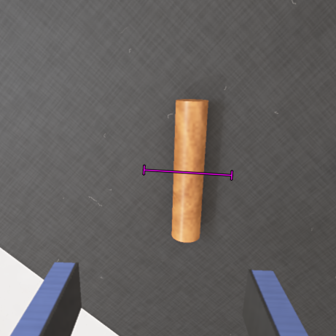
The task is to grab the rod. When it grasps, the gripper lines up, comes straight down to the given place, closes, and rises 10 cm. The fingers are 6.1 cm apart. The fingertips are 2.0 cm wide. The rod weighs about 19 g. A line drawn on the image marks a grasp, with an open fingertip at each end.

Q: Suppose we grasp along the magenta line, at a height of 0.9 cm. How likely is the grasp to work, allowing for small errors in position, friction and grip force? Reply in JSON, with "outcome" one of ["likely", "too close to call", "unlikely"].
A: {"outcome": "likely"}
